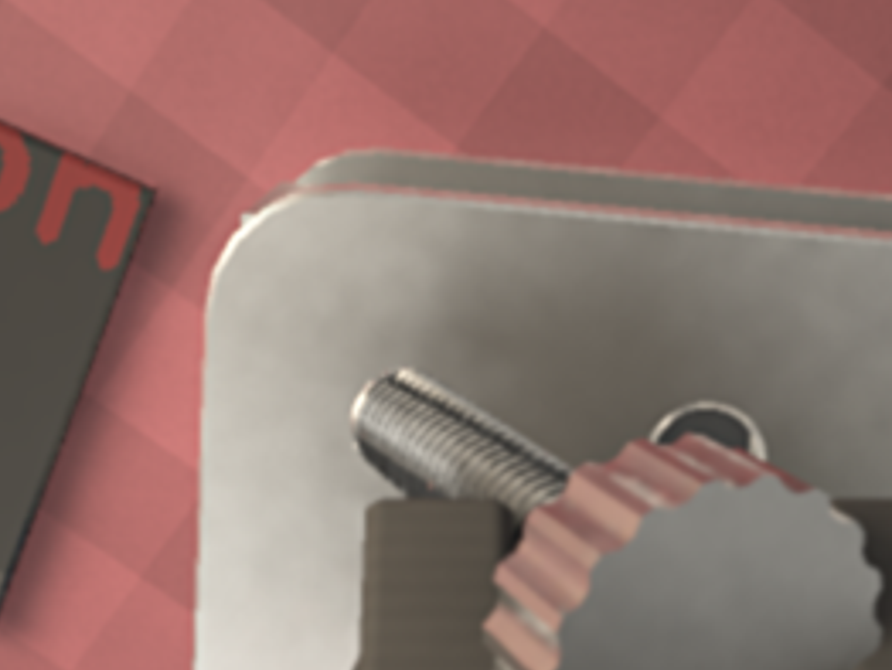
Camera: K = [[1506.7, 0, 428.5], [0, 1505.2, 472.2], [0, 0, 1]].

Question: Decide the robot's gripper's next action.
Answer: Tilt the gripped part's tail end 26° to the left and 3° nearer to the camera, pivoting on its tip. Shift the gripped part 23.5 mm to the right and 9.6 mm further from the camera. Then guide it straight in.
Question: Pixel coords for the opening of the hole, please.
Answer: [705, 459]
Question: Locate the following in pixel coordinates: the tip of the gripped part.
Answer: [399, 419]
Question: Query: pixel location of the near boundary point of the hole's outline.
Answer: [704, 409]
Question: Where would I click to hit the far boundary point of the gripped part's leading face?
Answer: [402, 468]
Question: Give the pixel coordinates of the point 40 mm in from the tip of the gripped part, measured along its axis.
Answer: [695, 643]
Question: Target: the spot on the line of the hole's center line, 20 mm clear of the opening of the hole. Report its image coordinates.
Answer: [734, 547]
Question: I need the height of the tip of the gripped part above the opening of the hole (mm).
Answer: 15.9 mm
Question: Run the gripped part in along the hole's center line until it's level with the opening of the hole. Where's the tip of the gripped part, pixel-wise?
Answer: [416, 364]
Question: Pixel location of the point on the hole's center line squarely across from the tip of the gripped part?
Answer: [728, 527]
